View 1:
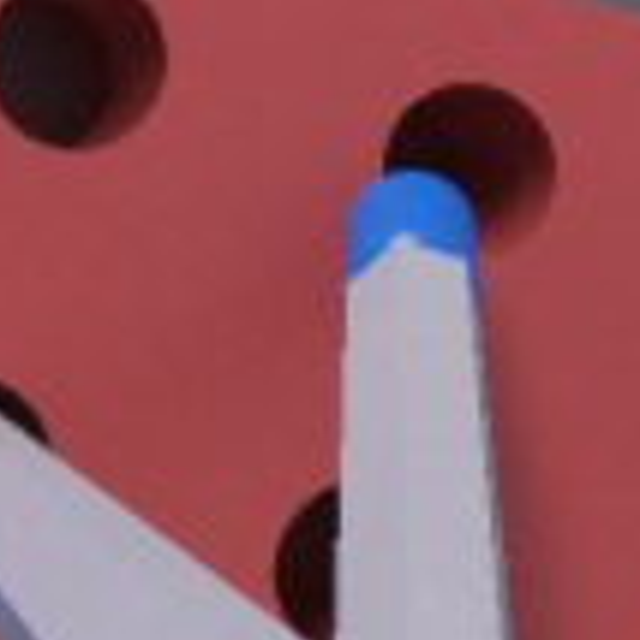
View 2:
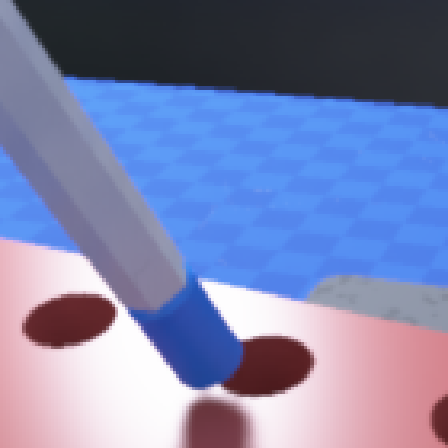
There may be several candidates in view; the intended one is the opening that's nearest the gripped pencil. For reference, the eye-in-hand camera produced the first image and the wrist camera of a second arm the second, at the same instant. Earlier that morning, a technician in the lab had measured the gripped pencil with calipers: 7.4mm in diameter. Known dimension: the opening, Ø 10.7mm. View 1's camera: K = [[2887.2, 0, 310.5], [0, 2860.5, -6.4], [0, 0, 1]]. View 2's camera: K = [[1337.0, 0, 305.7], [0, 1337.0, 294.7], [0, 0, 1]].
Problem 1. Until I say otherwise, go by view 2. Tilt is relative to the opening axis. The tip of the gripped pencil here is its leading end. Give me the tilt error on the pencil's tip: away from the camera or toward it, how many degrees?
Away from the camera, 13°
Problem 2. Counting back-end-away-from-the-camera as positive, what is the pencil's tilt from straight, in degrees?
-13 degrees
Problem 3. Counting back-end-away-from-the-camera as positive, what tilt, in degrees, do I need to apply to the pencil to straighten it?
13 degrees
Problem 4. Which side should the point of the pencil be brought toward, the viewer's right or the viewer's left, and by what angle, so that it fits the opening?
The viewer's left, 18°
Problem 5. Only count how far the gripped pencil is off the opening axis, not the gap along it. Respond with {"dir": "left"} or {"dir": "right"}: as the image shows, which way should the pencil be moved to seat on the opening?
{"dir": "right"}
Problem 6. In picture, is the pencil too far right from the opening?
No
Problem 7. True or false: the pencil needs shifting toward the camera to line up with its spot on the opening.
False
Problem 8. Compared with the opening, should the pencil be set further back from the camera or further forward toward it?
Further back
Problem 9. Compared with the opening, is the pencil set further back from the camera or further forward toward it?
Further forward
